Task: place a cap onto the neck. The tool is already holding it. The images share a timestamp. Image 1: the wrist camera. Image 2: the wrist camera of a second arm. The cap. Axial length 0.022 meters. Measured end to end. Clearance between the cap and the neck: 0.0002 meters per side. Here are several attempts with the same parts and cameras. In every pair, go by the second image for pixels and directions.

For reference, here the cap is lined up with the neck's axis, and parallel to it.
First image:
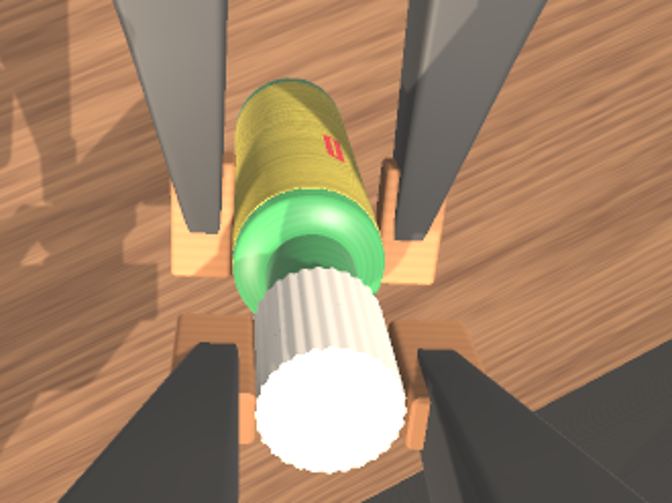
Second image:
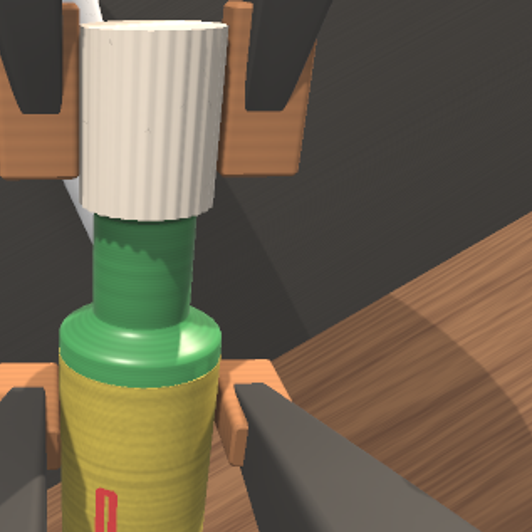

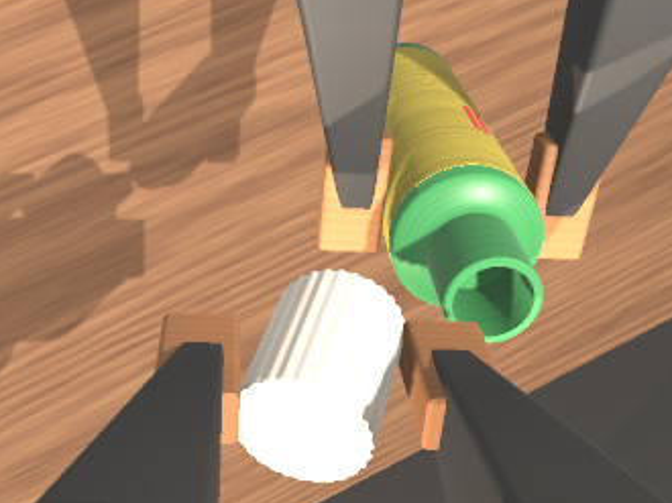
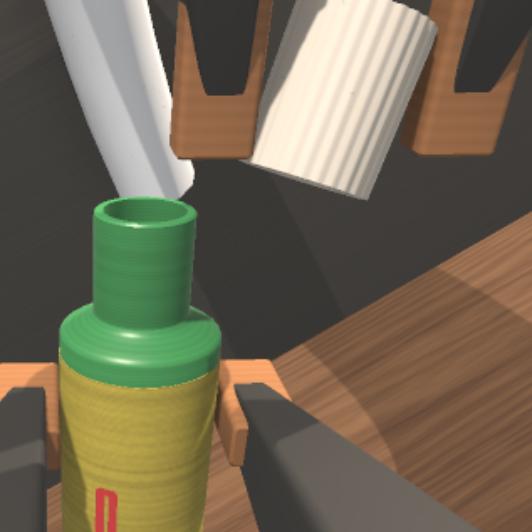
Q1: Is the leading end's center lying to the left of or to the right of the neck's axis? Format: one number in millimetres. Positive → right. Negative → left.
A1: 21.6
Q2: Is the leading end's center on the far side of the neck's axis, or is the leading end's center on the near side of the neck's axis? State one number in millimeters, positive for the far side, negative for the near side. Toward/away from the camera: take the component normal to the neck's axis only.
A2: 7.1
